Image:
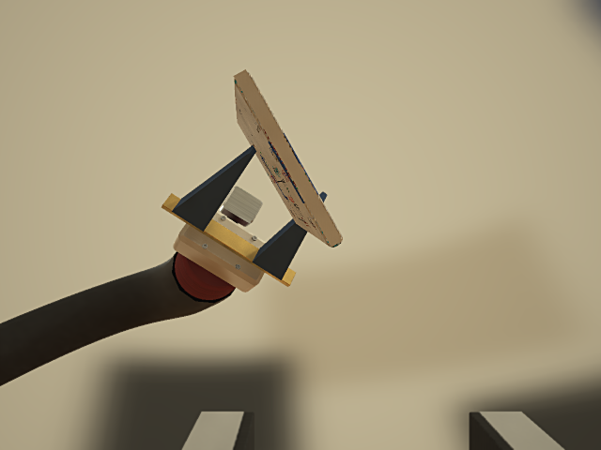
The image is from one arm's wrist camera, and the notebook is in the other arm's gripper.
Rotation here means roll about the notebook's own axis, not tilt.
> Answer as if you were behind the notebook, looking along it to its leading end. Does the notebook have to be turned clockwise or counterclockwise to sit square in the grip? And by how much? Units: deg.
clockwise, 26°
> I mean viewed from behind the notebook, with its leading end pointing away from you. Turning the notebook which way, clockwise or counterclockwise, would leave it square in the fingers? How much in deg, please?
clockwise, 26°
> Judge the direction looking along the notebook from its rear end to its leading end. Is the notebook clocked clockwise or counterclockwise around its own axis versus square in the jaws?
counterclockwise
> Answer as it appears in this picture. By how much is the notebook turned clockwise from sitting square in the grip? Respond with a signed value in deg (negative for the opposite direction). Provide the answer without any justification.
26
